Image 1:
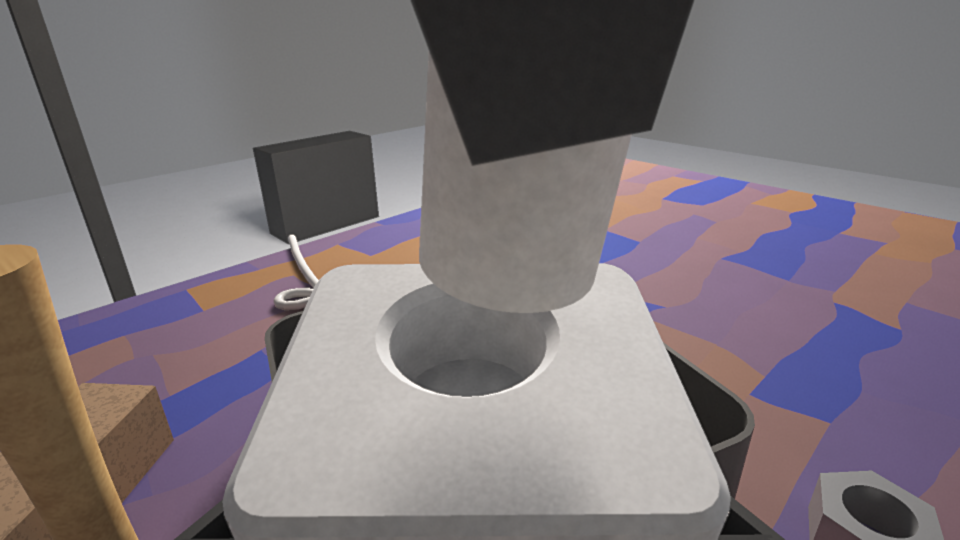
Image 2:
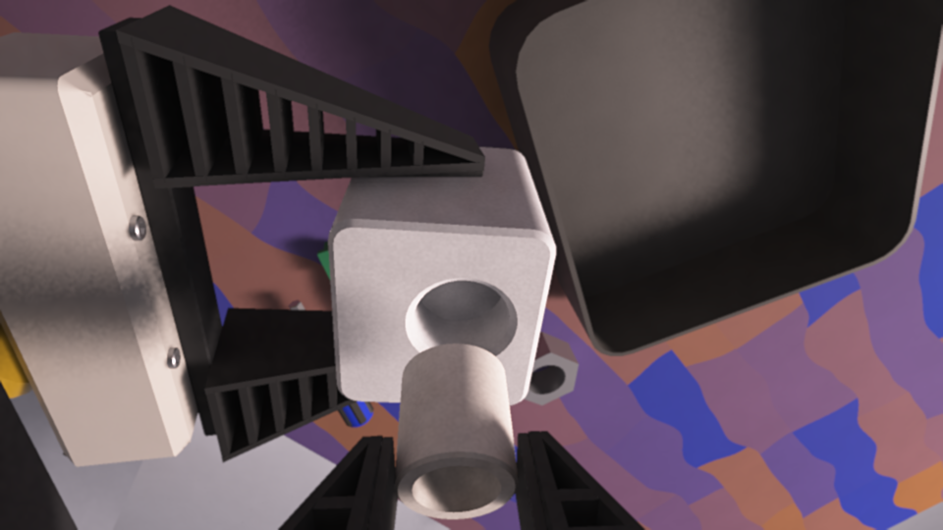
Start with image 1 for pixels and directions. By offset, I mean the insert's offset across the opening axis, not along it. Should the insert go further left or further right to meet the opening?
left
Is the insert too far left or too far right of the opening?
right
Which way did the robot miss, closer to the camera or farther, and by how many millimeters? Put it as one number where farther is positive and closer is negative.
-1.4 mm
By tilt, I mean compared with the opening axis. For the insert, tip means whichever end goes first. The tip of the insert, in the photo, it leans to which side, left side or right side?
left
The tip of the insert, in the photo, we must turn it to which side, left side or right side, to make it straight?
right
